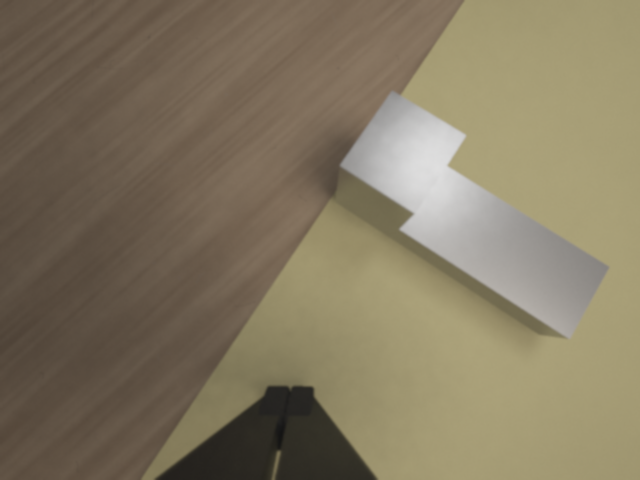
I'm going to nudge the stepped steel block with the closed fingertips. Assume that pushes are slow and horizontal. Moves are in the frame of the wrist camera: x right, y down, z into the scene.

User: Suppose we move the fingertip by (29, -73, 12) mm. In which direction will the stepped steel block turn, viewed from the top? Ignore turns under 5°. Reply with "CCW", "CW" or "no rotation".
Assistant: CW

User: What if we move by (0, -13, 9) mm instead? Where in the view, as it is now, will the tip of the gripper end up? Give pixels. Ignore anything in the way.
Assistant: (292, 349)
